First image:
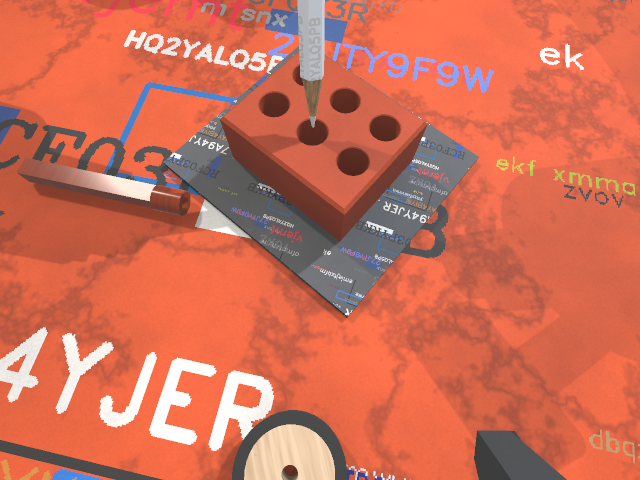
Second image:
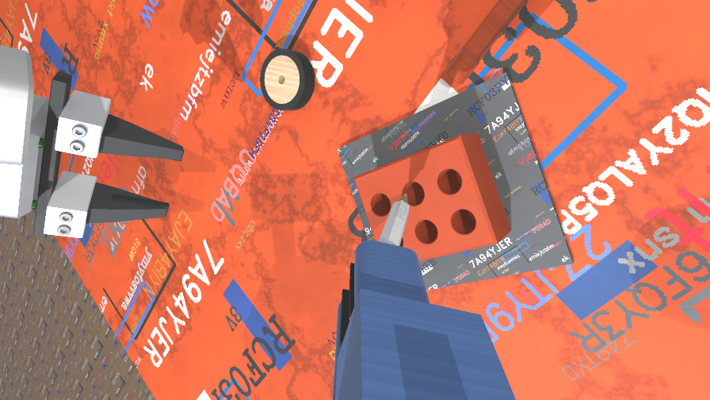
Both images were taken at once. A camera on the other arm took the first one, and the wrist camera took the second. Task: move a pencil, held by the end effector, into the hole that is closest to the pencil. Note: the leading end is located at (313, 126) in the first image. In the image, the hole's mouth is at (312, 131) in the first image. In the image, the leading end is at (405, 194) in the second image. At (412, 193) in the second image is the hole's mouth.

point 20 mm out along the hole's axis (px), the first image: (311, 97)
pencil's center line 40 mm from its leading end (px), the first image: (311, 16)
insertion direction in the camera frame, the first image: [-0.02, 0.34, 0.94]
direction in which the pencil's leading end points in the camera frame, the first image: [-0.01, 0.67, 0.75]
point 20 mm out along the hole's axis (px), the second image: (395, 199)
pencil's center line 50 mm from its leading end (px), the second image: (392, 233)
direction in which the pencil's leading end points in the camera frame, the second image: [0.22, -0.35, 0.91]
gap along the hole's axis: 5.4 mm
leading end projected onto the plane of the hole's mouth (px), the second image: (410, 192)
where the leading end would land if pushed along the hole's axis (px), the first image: (313, 135)

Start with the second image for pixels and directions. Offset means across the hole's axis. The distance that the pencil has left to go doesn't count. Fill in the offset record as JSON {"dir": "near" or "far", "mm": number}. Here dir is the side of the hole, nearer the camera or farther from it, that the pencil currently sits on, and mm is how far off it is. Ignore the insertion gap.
{"dir": "far", "mm": 1.2}

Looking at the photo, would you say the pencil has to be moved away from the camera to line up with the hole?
No

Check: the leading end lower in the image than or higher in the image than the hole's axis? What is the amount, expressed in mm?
higher, 1.0 mm

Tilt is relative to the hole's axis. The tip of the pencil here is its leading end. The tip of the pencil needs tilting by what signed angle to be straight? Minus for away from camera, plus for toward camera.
+15°

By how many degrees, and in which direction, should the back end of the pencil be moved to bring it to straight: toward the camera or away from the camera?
15°, away from the camera

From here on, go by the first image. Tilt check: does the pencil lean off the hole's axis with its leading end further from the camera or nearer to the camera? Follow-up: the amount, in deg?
nearer, 22°

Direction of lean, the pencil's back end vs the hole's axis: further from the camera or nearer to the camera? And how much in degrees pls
further, 22°

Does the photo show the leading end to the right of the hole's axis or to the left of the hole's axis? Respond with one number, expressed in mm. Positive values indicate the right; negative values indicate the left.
+0.3
